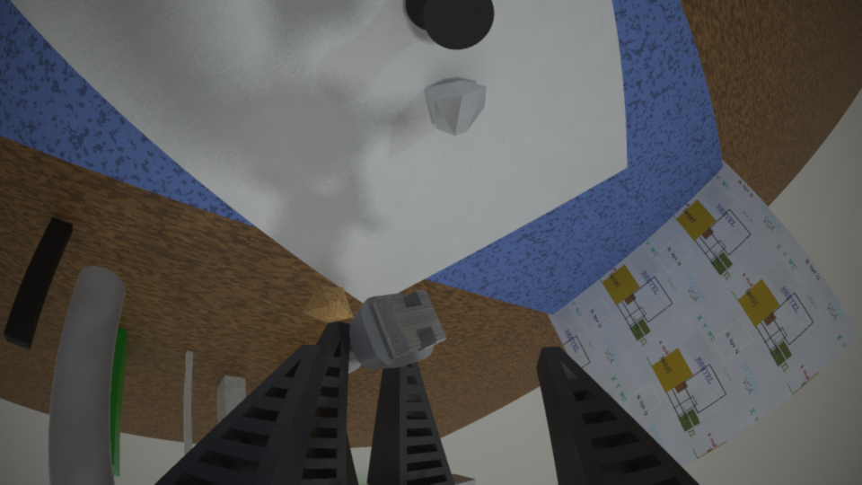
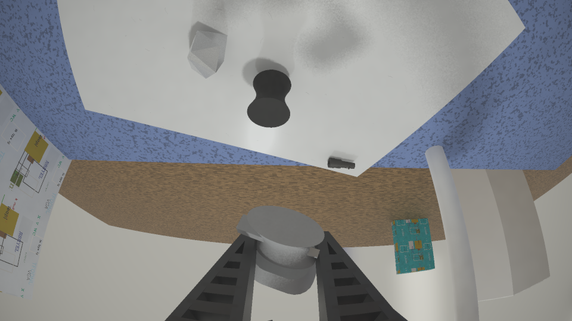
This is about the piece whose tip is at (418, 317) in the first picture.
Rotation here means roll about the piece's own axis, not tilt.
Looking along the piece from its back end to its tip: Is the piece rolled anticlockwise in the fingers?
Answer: No
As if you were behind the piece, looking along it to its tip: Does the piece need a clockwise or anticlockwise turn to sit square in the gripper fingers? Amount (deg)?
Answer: Anticlockwise, 20°
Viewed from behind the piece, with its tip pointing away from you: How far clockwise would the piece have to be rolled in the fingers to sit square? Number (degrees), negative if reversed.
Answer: -20
